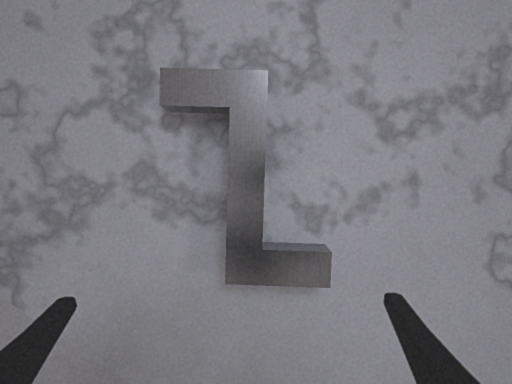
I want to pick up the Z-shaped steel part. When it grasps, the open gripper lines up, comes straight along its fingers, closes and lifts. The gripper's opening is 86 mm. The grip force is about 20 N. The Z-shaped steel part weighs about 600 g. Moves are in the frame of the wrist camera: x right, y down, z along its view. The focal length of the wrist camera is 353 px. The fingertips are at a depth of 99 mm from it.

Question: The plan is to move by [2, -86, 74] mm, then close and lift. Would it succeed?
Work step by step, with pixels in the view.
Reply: Open fingertips: [157, 80] and [333, 76]
Their height above the table: 32 mm
Way in: clear.
Between the pads: nothing. They close 10 mm short of it.
Answer: No
